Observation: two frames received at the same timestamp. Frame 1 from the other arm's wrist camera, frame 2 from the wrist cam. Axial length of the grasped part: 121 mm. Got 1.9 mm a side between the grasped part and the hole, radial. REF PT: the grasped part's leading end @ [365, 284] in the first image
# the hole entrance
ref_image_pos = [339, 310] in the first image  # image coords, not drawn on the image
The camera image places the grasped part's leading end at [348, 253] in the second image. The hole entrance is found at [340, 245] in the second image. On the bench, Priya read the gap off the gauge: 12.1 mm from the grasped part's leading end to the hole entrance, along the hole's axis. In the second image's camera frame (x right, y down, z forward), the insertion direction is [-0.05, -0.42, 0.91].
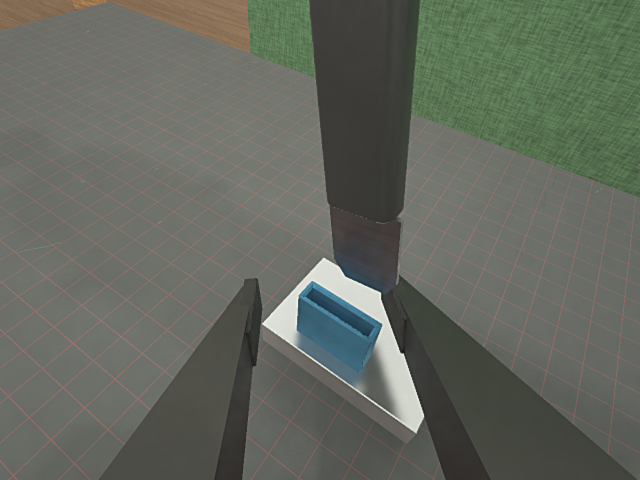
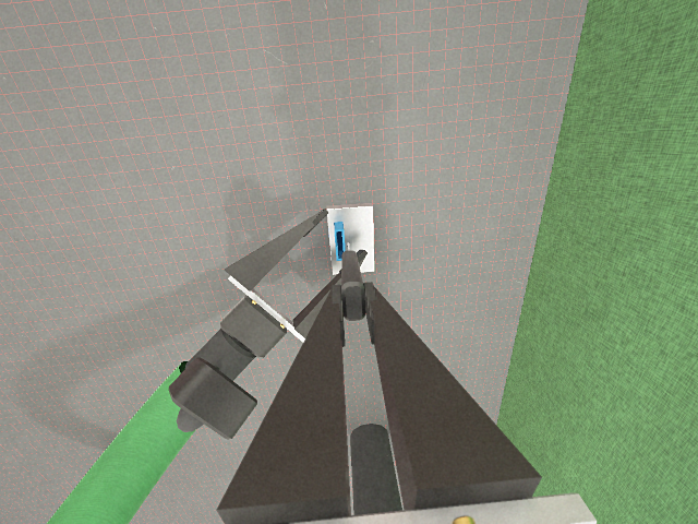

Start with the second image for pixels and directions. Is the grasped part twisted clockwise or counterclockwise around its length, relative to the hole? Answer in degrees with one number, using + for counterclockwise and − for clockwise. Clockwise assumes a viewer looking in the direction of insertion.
0

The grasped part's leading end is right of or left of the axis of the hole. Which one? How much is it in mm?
right, 7.9 mm

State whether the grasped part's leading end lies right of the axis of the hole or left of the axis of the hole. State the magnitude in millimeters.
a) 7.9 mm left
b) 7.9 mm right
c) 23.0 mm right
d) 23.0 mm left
b

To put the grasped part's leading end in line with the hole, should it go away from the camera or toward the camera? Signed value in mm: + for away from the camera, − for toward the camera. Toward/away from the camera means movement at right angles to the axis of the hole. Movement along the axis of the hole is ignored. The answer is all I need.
-4.8

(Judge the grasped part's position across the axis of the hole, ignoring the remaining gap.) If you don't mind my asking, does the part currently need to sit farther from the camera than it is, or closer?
closer

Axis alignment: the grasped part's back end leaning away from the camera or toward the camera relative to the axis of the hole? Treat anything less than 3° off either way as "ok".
toward

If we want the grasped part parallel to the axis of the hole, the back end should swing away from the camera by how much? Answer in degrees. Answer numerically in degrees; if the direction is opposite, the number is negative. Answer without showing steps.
11
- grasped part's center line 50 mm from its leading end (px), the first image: [364, 170]
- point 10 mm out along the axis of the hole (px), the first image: [342, 295]
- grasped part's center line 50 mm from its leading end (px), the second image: [350, 267]
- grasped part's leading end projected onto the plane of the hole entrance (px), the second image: [348, 249]
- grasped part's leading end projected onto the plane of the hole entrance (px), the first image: [360, 302]

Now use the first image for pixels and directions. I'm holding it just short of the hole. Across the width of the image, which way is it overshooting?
To the right.

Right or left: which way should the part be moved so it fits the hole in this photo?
left
